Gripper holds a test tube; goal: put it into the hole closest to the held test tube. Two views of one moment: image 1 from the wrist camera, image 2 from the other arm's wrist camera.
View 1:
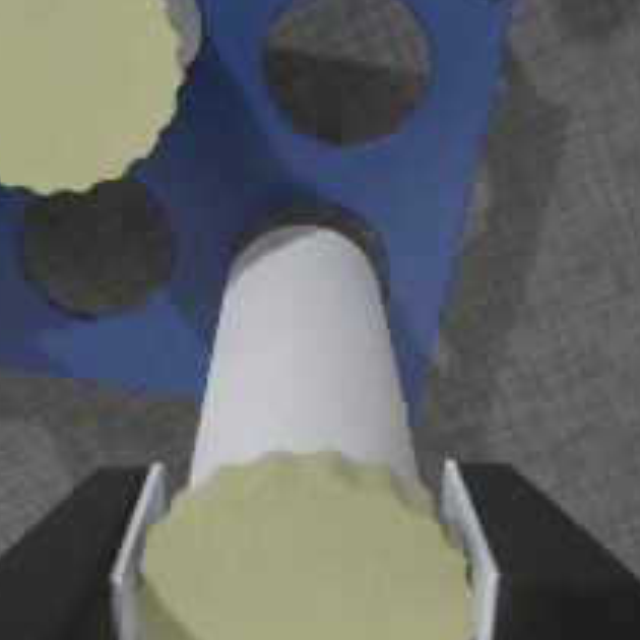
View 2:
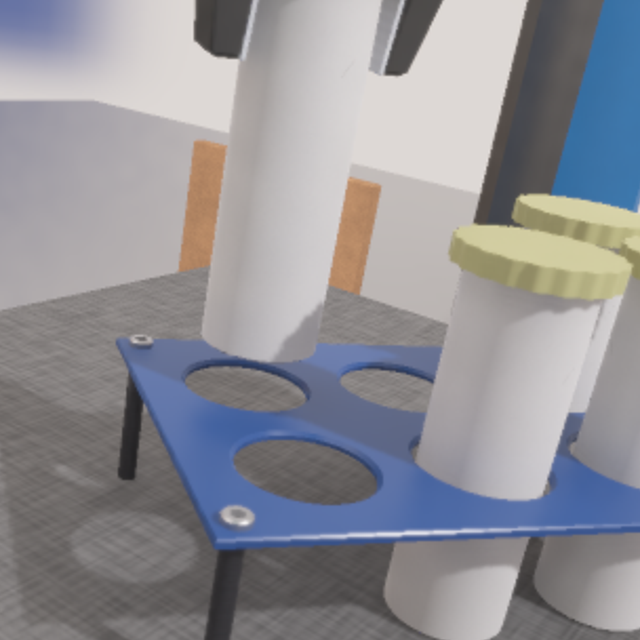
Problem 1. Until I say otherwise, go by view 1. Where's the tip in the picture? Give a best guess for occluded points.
[302, 296]
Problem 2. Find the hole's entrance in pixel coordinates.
[307, 278]
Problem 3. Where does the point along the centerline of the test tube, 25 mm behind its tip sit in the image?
[303, 354]
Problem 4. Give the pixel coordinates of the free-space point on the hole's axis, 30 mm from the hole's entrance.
[310, 342]
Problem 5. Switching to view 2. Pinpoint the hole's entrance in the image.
[246, 383]
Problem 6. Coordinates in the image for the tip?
[257, 343]
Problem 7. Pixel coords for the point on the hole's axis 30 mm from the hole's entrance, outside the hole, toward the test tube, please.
[264, 267]
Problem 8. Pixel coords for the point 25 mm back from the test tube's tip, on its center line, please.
[274, 244]
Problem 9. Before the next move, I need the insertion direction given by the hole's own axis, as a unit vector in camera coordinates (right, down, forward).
[-0.13, 0.91, 0.39]
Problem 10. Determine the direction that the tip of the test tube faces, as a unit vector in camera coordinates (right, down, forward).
[-0.13, 0.91, 0.39]
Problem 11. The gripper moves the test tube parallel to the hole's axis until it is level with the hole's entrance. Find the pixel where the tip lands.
[251, 384]
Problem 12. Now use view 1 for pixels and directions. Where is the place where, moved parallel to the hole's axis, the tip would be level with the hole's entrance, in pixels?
[301, 276]
